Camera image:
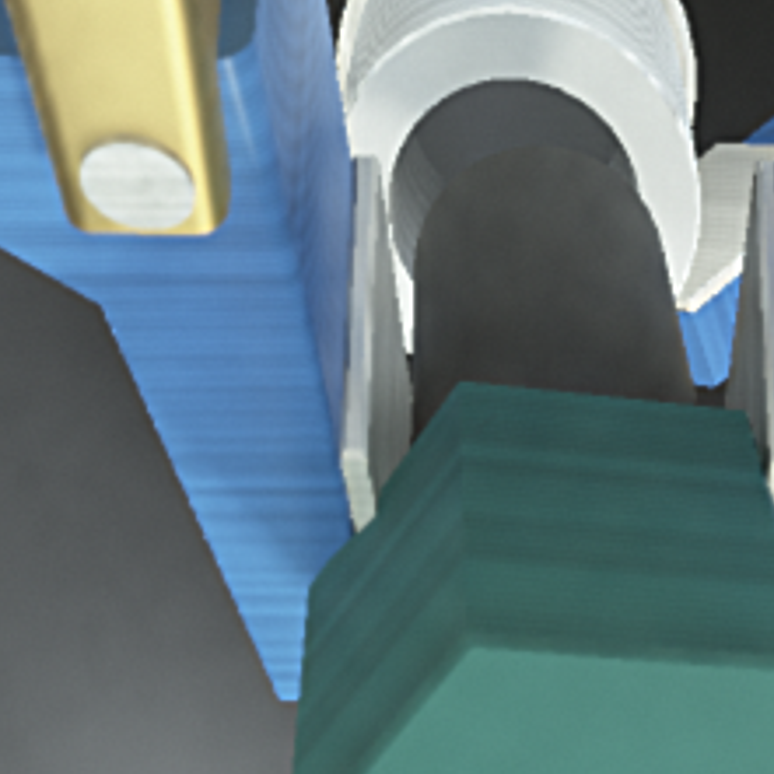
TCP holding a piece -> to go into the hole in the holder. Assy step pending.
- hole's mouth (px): x=515, y=215
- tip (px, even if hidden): x=539, y=267
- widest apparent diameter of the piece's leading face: 202 px
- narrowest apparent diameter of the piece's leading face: 199 px
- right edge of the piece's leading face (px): x=638, y=269
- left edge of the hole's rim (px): x=388, y=210
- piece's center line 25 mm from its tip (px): x=554, y=418
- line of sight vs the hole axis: 22°
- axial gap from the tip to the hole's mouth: 10.2 mm
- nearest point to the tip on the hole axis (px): x=514, y=267
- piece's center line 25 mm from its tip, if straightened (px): x=540, y=419
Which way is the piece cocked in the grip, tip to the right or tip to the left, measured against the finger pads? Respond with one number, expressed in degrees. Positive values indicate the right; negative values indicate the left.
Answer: -3
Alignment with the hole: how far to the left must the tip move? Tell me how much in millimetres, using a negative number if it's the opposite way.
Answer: +2.0
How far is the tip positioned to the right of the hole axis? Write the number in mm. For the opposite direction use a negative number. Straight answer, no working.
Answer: +2.0
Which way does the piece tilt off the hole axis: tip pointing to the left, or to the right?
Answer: left
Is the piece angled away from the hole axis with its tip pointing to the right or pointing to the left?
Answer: left
